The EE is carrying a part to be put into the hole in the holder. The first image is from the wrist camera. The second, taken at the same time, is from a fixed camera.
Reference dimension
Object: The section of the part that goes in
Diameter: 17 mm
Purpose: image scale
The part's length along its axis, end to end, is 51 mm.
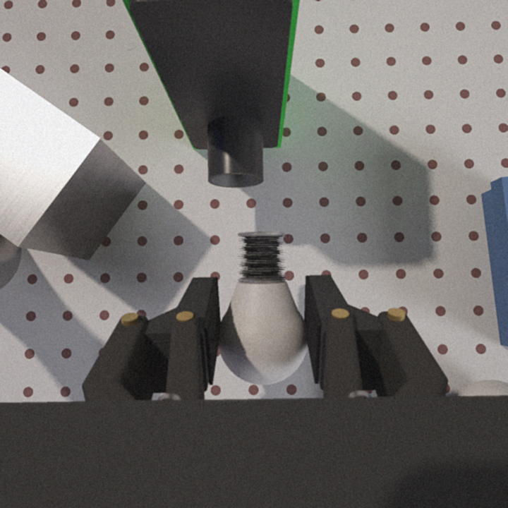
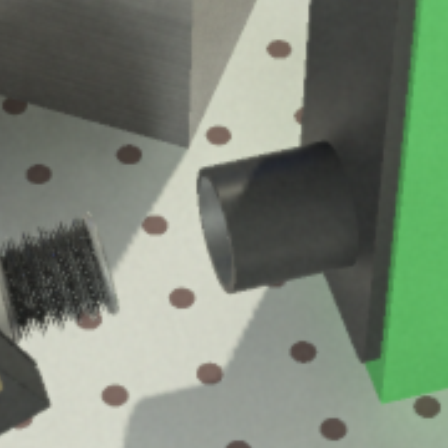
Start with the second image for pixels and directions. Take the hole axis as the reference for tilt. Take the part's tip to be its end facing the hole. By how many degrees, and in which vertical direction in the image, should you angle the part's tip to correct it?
4° down

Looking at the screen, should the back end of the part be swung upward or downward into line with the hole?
upward

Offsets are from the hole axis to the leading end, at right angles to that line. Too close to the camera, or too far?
Too close.

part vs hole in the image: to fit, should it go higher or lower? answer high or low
high

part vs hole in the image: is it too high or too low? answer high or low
low

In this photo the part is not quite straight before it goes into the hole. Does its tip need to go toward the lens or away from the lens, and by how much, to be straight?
Away from the lens, 6°

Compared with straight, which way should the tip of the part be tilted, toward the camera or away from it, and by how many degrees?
Away from the camera, 6°

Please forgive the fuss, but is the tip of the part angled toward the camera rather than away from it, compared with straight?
Yes
